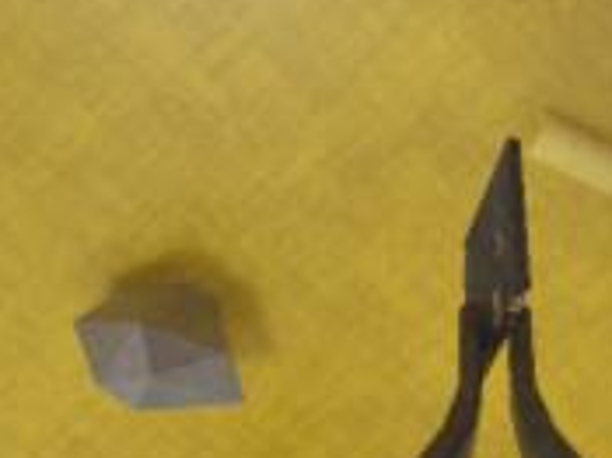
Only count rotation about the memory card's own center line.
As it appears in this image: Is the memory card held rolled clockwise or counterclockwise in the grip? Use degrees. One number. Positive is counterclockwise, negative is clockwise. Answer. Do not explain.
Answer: -15

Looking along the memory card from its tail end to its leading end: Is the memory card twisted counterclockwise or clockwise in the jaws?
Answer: Clockwise

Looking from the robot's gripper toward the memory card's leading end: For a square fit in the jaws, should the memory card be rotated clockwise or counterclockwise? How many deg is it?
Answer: 15° counterclockwise
